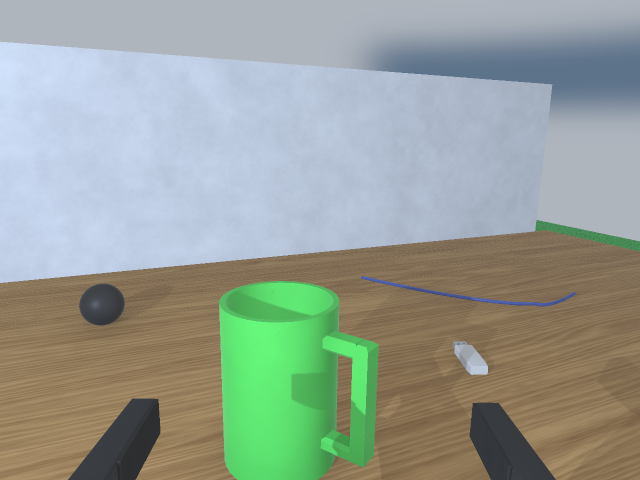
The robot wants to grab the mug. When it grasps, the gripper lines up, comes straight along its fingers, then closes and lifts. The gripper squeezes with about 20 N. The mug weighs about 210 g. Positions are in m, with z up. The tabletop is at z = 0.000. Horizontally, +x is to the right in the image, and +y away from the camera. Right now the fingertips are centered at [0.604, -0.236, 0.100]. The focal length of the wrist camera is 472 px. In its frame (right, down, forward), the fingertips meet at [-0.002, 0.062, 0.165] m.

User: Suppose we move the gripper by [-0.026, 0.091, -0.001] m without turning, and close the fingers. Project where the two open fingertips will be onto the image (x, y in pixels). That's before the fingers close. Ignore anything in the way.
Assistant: [167, 318] and [370, 320]

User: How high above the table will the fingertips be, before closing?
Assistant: 0.099 m

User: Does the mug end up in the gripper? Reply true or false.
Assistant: false

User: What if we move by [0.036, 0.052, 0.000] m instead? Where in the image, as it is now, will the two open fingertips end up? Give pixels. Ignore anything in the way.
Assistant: [275, 349] and [512, 352]

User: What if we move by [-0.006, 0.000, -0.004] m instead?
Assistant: [144, 426] and [454, 430]
